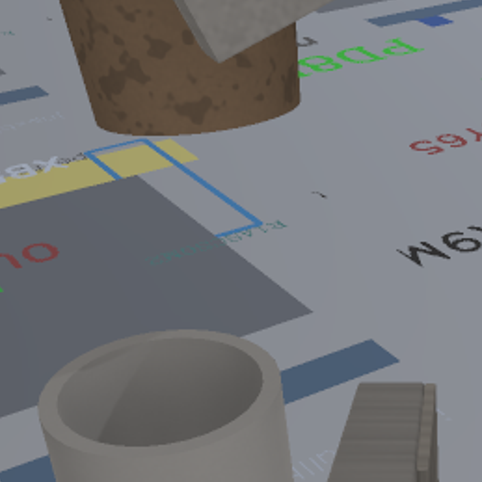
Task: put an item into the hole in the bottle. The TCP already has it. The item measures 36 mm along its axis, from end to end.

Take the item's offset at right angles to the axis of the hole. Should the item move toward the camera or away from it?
toward

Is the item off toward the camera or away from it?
away

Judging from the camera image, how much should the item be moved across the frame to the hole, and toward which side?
13.0 mm toward the left

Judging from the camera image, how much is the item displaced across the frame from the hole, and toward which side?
13.0 mm toward the right

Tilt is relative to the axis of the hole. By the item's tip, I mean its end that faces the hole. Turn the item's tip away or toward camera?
away

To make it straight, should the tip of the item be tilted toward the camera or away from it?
The tip should be tilted 7° away from the camera.

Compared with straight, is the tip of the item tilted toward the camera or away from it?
The tip is tilted 7° toward the camera.
